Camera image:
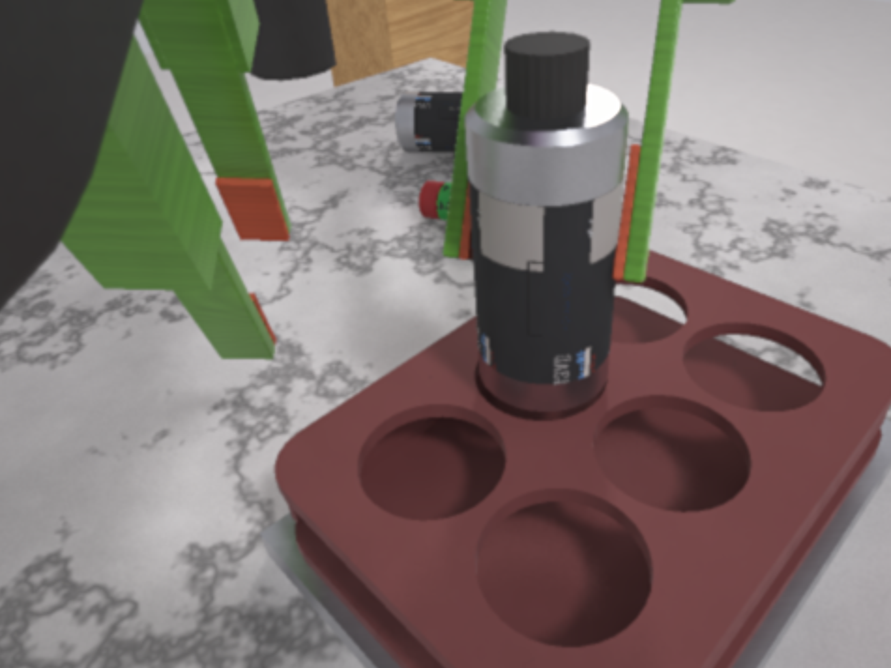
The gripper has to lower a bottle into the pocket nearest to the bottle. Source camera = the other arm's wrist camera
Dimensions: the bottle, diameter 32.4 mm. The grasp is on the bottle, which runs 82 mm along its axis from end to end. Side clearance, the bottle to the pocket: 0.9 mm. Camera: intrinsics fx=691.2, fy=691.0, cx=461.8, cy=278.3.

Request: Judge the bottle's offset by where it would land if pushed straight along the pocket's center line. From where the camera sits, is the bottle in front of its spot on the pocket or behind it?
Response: in front
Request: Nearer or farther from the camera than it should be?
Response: nearer
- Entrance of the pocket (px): (540,372)
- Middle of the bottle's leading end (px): (543,371)
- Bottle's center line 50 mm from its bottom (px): (545,195)
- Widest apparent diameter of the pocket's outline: 133 px
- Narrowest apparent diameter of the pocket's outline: 89 px
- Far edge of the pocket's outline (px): (540,331)
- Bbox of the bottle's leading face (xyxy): [487, 336, 599, 411]
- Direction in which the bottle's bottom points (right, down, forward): [0.06, 0.83, 0.56]
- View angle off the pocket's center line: 48°
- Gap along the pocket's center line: 1.8 mm
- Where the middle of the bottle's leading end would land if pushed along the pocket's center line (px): (543,376)
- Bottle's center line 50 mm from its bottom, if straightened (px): (542,196)
